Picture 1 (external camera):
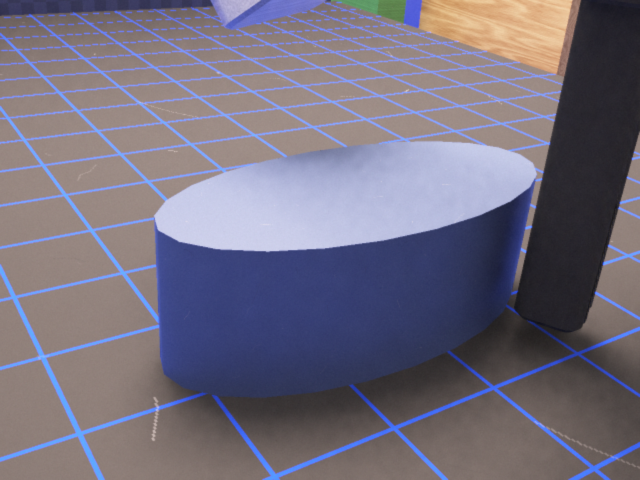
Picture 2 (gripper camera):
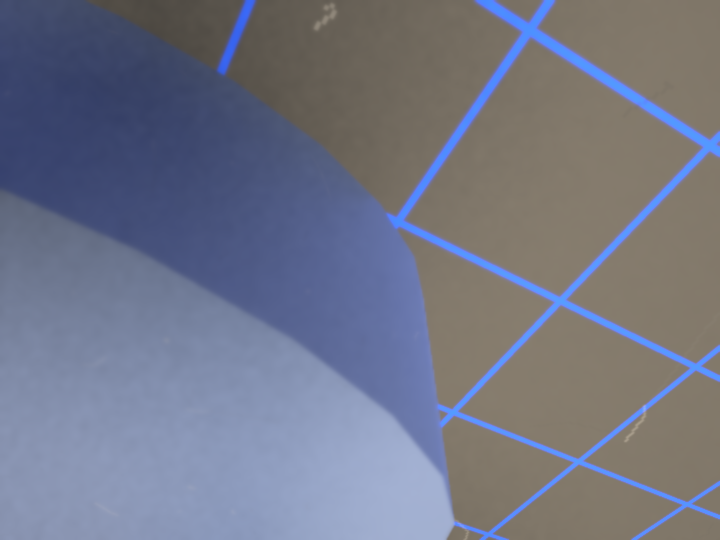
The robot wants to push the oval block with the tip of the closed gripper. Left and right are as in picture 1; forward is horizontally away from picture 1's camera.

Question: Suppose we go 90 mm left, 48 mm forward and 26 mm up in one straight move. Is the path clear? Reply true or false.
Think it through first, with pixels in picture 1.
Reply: Path of the gripper's tip: [552, 311] to [271, 158]
Height above the table: 9 mm to 34 mm
After 6 mm, a finger hits the oval block at [528, 186].
Answer: false
